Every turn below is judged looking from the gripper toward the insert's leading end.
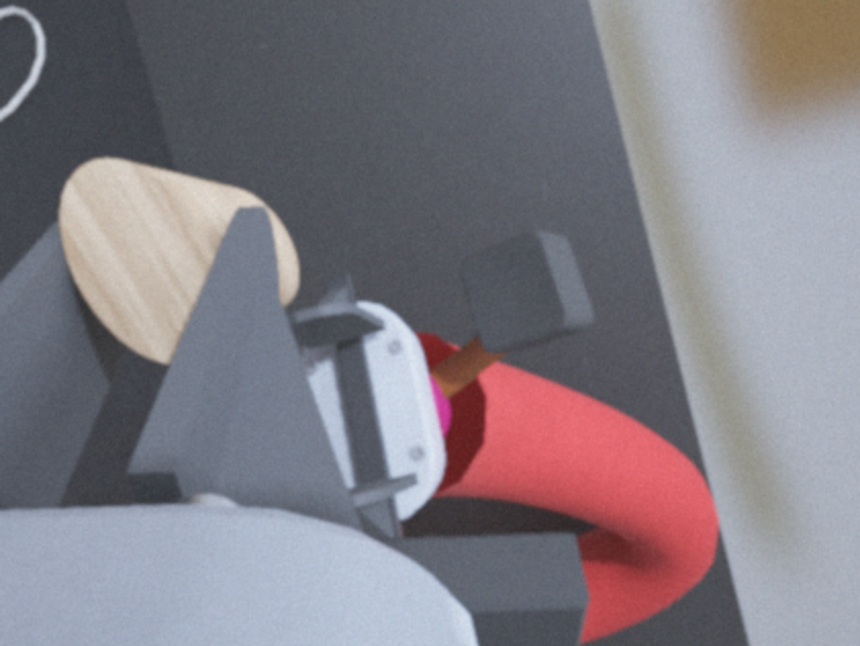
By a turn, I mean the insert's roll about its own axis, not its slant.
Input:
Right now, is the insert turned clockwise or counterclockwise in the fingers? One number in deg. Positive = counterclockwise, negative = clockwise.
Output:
30
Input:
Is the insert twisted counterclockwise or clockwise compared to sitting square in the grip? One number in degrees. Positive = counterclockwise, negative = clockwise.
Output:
30
